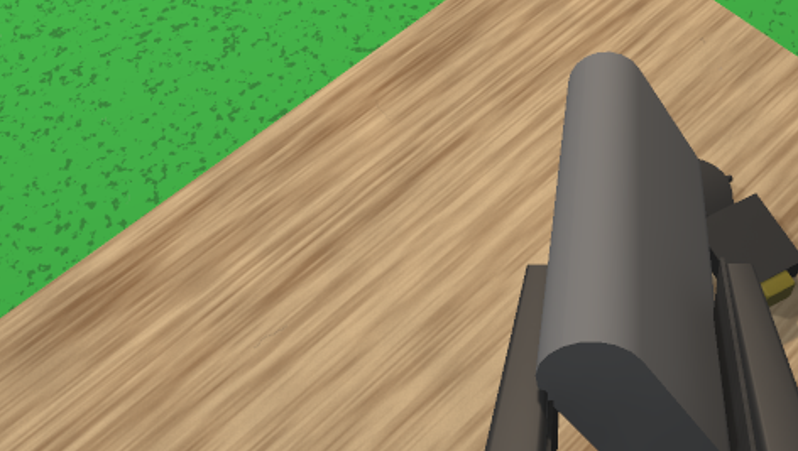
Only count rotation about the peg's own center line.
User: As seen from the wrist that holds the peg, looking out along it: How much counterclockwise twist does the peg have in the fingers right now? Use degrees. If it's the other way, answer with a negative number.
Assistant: 31.1
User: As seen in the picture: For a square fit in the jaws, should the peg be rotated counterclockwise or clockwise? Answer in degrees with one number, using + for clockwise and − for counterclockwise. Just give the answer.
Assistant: 31.1
